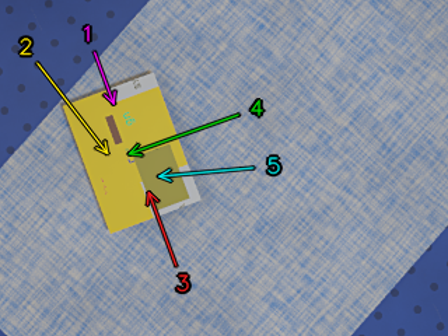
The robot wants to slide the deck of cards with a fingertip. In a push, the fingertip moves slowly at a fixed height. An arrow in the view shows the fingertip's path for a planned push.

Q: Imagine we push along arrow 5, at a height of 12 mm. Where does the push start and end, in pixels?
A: From (253, 167) to (159, 176)

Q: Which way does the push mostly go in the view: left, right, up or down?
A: left

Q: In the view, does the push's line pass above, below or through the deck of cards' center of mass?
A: Below it

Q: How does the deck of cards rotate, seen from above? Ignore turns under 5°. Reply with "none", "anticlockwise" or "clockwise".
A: clockwise
